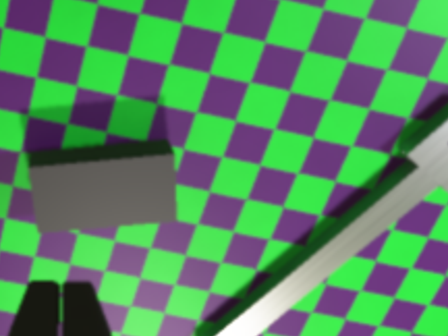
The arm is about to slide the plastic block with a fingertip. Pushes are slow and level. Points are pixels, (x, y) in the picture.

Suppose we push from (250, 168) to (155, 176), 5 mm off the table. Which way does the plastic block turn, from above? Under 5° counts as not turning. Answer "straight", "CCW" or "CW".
straight
